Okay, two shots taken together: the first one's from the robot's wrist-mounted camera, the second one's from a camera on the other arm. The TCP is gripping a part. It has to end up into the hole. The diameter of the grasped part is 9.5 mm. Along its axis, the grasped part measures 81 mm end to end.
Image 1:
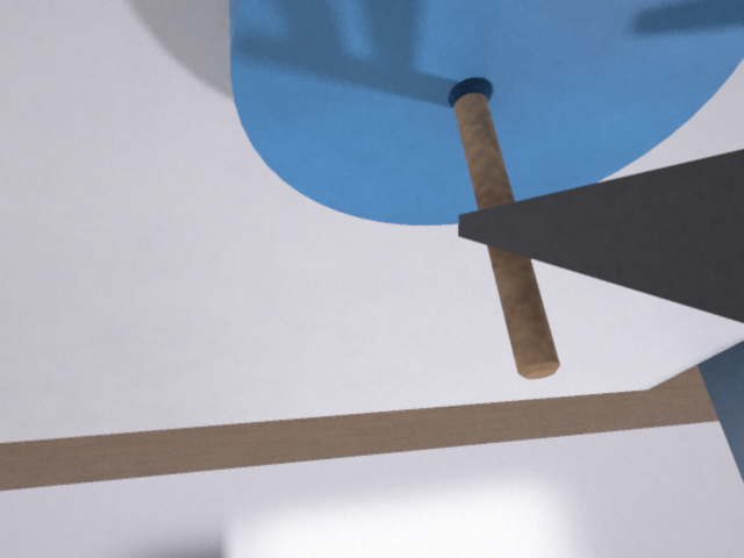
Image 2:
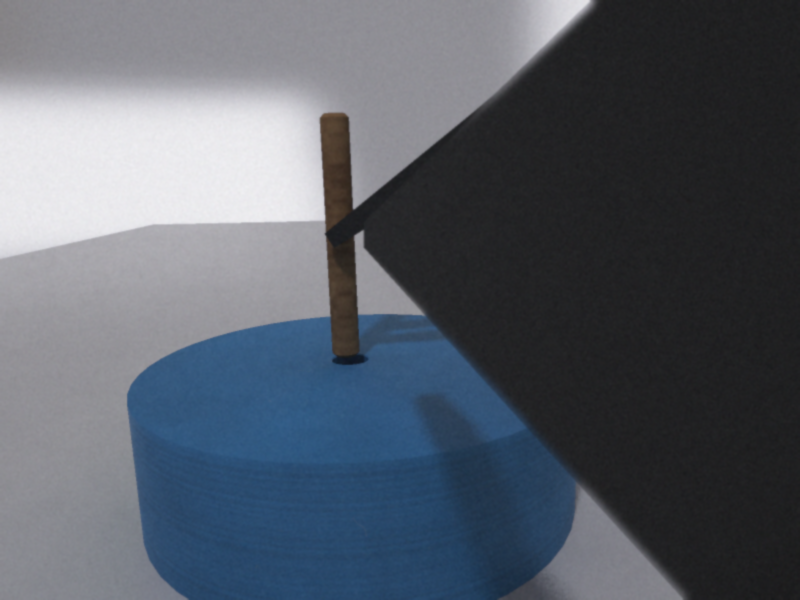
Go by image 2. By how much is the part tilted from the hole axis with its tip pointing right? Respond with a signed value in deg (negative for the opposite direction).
0

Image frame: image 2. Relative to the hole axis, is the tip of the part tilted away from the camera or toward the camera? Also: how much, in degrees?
0 degrees

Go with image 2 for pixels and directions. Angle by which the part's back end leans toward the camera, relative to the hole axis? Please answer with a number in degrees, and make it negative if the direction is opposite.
0
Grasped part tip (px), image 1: (469, 101)
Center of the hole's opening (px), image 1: (470, 94)
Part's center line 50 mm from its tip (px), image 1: (509, 255)
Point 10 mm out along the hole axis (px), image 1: (478, 121)
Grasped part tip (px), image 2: (346, 355)
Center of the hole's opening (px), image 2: (350, 358)
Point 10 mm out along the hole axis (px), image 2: (349, 331)
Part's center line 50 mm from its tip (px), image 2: (338, 209)
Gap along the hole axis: 1.3 mm
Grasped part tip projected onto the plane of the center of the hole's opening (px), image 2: (346, 358)
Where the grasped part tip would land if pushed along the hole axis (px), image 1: (468, 98)
